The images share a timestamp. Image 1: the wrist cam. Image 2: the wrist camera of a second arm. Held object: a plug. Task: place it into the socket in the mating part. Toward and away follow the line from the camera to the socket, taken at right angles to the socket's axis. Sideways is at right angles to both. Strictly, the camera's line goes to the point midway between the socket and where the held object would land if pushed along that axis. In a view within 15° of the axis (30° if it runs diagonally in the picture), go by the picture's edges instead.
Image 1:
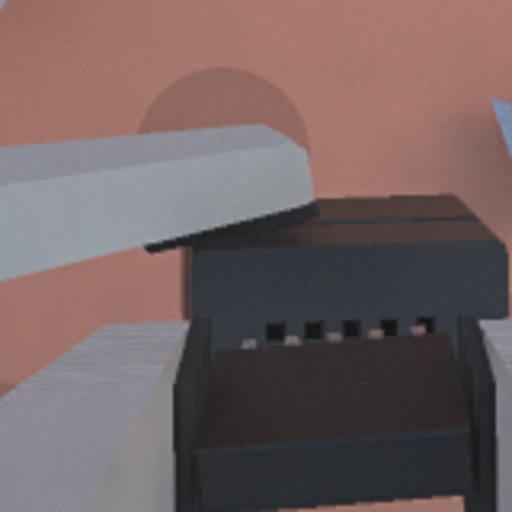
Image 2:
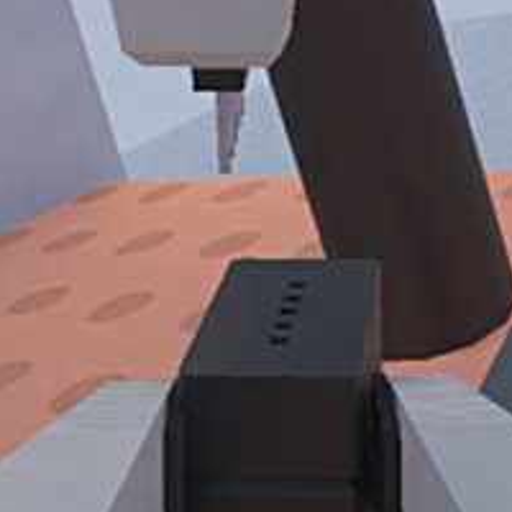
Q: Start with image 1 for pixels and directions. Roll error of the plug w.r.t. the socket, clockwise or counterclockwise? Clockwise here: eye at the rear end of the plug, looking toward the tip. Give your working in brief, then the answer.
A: Across its tip, its midline runs from (243, 346) to (424, 331)
Matched to the socket, that would run from (243, 339) to (425, 338)
So it's rolled about 4° counterclockwise
So: Counterclockwise

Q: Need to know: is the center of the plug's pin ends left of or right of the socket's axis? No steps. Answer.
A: Left

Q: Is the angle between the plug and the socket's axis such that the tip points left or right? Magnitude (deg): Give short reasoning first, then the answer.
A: Tip at (334, 339)
30 mm back along its center line: (335, 468)
If it were straight, that would be at (389, 459)
The difference has a component of 52.6 px left
At about 15.15 px/mm, that's 52.6 / 15.15 = 3.5 mm
Its rear end leans asin(3.5 / 30) = 7° that way, so its tip points right
So: 7° right

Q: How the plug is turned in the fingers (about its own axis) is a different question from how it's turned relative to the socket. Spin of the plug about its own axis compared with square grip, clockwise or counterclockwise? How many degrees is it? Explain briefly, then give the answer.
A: Across its tip, its midline runs from (243, 346) to (424, 331)
Square in the fingers, that would run from (243, 339) to (425, 338)
So it's rolled about 4° counterclockwise
So: 4° counterclockwise

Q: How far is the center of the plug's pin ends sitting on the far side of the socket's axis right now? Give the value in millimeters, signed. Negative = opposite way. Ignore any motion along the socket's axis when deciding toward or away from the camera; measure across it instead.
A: -5.2

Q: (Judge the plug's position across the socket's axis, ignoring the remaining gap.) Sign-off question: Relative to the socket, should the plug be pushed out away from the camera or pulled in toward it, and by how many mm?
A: Out away from the camera, 5.2 mm

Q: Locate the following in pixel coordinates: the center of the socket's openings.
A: (351, 329)

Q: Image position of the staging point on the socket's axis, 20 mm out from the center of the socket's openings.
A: (383, 394)

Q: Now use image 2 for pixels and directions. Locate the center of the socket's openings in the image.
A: (287, 311)

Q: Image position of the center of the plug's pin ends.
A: (232, 141)

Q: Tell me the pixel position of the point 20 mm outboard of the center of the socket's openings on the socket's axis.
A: (280, 105)

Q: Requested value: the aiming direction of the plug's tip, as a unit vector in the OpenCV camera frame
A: [0.03, 0.97, 0.24]

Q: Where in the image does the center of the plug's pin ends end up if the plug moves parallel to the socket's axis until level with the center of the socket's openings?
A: (240, 325)

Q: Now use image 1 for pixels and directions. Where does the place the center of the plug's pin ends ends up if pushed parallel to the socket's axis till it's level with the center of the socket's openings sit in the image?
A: (310, 288)
